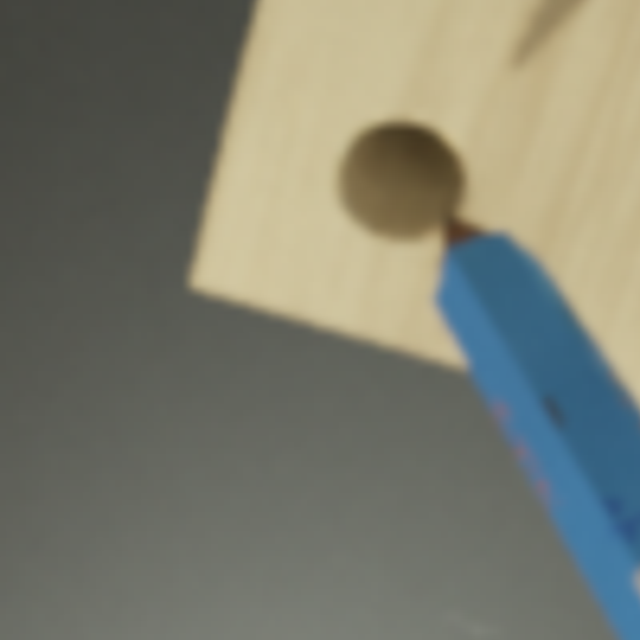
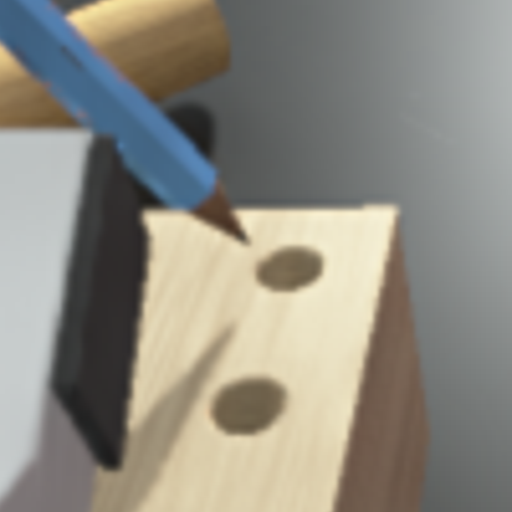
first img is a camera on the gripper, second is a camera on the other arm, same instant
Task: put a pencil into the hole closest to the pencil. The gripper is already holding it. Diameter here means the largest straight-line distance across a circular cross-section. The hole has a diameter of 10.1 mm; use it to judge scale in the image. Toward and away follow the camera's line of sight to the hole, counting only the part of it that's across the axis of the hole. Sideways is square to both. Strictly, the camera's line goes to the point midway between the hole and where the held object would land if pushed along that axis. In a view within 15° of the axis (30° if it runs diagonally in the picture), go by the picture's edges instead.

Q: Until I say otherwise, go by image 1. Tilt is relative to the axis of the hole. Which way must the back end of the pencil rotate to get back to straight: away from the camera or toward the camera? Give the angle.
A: Away from the camera, 16°
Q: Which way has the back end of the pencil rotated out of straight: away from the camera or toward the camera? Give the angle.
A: Toward the camera, 16°
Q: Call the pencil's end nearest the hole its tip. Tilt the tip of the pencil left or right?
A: Right
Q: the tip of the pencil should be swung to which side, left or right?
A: right
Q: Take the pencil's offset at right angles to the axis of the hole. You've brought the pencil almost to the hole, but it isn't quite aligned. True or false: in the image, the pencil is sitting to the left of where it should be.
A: False
